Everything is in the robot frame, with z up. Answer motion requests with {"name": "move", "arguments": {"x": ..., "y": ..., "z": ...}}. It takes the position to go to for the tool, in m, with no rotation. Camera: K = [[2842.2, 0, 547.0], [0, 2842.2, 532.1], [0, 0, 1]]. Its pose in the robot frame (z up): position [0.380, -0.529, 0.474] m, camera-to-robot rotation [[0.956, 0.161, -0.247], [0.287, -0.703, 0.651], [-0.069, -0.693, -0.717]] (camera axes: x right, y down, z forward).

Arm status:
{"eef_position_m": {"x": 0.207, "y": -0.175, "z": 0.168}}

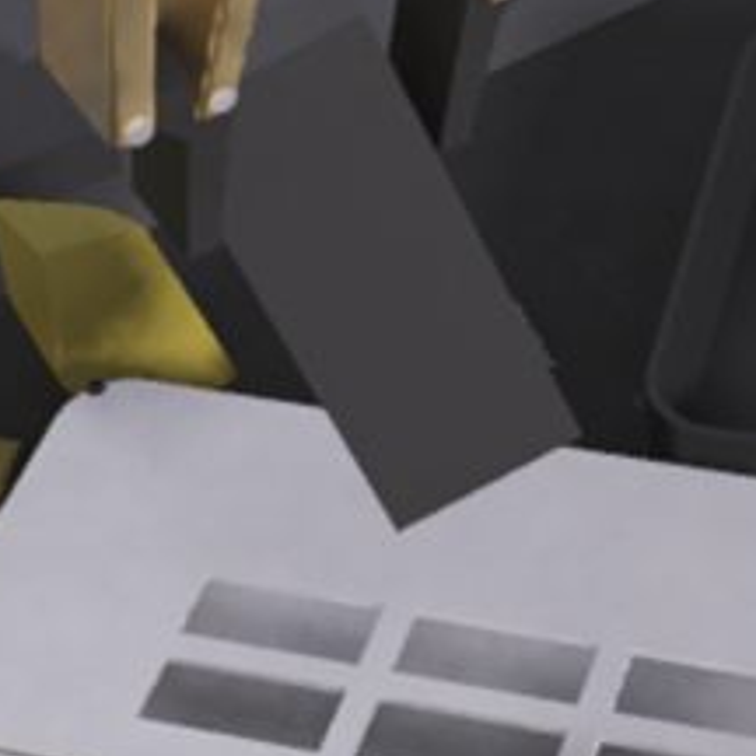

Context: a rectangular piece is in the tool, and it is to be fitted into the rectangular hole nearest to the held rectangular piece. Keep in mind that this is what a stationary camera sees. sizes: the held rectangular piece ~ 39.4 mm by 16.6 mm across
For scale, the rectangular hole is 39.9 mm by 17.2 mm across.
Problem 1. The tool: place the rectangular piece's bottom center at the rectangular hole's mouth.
{"name": "move", "arguments": {"x": 0.207, "y": -0.179, "z": 0.116}}
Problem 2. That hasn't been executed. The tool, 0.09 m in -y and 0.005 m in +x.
{"name": "move", "arguments": {"x": 0.212, "y": -0.265, "z": 0.168}}
